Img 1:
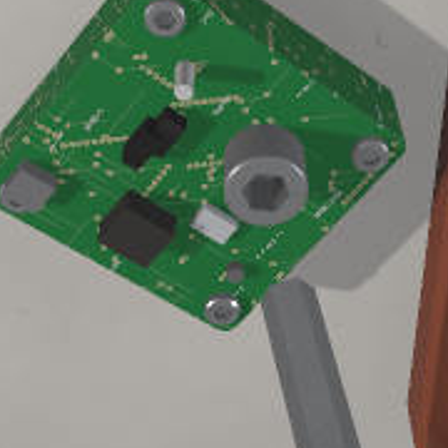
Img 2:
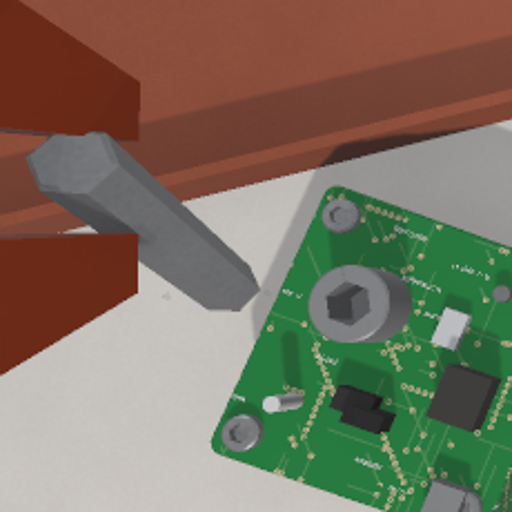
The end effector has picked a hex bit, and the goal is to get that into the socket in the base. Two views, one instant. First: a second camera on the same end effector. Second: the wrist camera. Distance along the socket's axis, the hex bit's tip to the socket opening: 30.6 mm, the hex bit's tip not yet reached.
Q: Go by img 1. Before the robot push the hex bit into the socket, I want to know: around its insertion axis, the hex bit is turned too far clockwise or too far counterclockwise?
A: Too far counterclockwise
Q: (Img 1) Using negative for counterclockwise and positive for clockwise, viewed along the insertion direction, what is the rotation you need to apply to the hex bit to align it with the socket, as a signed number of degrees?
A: +19°
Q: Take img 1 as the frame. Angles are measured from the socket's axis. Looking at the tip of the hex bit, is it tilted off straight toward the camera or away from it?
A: Toward
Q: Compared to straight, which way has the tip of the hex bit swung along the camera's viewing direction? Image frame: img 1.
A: Toward the camera
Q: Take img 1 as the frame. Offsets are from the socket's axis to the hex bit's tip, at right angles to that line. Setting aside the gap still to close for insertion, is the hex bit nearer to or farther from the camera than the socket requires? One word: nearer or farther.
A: nearer
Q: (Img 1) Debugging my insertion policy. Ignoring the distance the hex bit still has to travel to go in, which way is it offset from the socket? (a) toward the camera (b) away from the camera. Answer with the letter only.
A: a
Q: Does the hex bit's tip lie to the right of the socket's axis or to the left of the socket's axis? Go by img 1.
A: Right
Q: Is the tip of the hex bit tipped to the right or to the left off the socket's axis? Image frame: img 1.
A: Left
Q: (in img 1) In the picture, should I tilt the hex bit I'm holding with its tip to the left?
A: No
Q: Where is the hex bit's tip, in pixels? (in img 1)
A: [287, 293]
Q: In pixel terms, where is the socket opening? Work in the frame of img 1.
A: [266, 193]
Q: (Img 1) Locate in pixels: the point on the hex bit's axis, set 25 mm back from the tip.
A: [327, 442]
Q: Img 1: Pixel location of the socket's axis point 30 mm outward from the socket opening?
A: [272, 306]
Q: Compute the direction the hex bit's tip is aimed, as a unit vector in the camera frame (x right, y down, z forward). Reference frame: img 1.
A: [-0.25, -0.70, 0.67]
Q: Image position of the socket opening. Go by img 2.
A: [348, 303]
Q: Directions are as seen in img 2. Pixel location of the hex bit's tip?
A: [230, 288]
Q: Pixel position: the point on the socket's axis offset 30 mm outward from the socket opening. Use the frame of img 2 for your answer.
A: [256, 296]
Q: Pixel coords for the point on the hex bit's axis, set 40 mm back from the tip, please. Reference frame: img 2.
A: [102, 184]
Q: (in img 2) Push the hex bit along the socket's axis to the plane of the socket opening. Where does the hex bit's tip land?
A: [328, 297]
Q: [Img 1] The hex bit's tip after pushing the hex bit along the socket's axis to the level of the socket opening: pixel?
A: [278, 178]
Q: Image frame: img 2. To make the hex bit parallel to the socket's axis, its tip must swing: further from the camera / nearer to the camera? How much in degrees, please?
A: Nearer, 10 degrees
